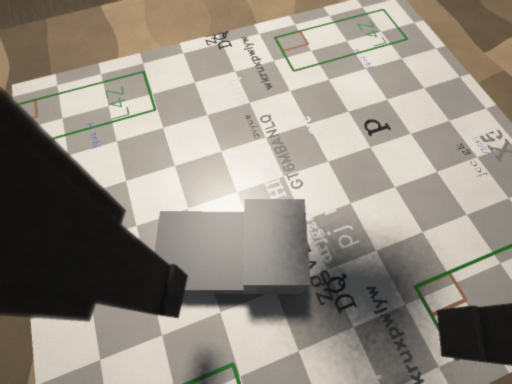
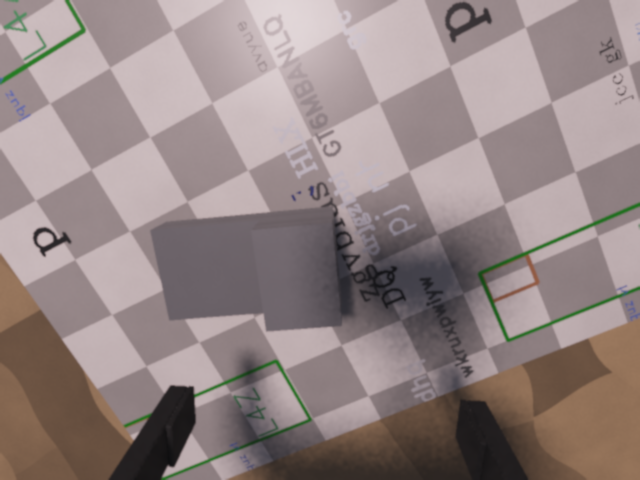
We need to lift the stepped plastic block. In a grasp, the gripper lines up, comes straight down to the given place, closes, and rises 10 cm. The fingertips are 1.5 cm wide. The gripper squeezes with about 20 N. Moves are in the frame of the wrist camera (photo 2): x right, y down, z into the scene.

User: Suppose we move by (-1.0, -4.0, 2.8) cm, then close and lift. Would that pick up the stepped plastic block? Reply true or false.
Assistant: true

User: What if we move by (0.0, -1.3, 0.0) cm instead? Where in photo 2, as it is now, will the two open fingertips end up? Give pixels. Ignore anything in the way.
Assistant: (195, 365) and (457, 378)

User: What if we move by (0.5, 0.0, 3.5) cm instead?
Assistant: (231, 370) and (440, 381)

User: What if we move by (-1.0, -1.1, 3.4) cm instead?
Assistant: (197, 344) and (406, 354)

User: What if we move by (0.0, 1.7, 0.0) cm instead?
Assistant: (195, 454) and (457, 469)
